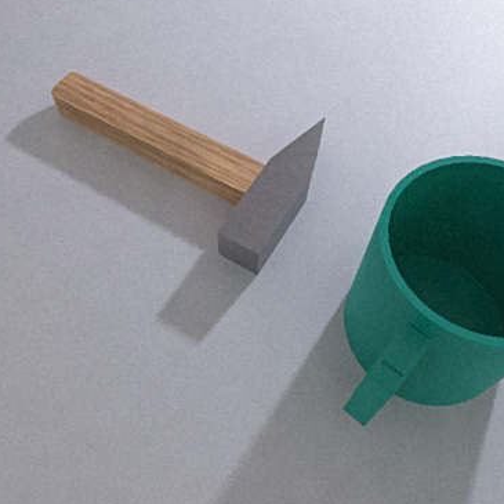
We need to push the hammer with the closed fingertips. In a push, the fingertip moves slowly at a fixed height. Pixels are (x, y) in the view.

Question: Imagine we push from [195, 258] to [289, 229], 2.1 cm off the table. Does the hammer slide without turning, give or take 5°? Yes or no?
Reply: No
